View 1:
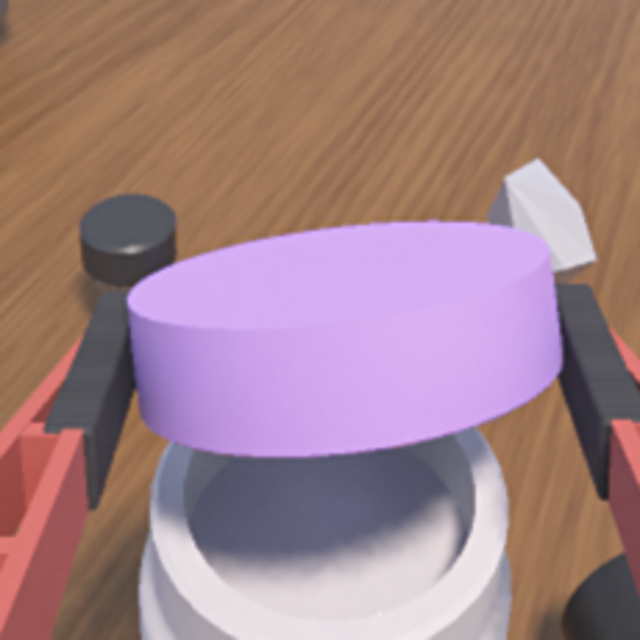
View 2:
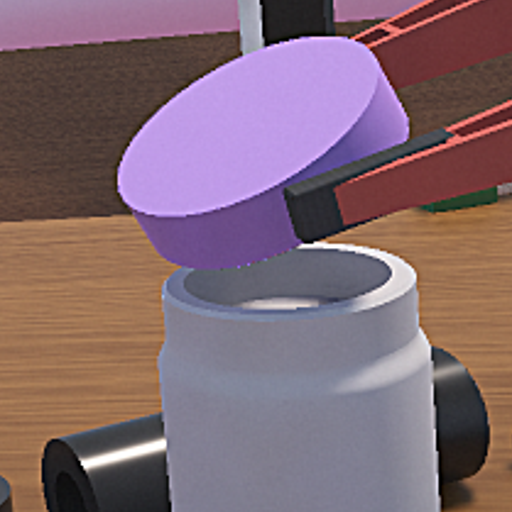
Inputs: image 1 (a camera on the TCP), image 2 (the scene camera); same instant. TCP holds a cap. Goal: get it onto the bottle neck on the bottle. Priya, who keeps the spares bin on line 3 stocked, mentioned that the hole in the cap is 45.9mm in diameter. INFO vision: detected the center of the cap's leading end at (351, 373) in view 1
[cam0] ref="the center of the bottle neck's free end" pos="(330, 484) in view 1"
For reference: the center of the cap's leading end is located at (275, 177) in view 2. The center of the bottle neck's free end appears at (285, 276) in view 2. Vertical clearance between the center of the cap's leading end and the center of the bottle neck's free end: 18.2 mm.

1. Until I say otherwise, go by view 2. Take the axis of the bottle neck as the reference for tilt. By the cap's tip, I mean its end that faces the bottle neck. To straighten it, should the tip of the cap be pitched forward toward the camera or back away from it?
The tip should be pitched forward toward the camera.
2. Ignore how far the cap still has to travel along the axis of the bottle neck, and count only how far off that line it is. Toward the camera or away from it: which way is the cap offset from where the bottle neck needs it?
Away
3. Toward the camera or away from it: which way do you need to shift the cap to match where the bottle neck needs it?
Toward
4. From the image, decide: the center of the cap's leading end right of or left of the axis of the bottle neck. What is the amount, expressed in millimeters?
left, 0.6 mm
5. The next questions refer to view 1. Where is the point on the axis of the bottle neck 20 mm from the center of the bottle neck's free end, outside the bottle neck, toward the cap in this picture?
(336, 361)
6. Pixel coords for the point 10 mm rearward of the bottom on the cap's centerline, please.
(341, 288)
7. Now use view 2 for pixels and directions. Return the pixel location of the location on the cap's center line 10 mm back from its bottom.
(250, 134)
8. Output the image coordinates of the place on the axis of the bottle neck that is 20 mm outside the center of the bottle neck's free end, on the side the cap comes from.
(278, 169)
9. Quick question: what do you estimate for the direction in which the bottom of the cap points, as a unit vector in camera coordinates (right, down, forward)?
[0.54, 0.75, 0.38]
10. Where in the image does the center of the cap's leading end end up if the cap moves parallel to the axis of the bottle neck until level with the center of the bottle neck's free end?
(282, 274)
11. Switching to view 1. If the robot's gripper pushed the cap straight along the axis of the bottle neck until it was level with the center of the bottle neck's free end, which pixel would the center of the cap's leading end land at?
(345, 484)
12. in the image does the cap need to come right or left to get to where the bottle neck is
left
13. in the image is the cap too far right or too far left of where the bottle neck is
too far right
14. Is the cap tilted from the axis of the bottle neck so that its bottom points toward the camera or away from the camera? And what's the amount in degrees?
toward, 26°
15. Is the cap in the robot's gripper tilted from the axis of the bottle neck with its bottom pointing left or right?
right
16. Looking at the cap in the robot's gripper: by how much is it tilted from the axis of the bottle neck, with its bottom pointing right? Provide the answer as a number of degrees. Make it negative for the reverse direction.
9
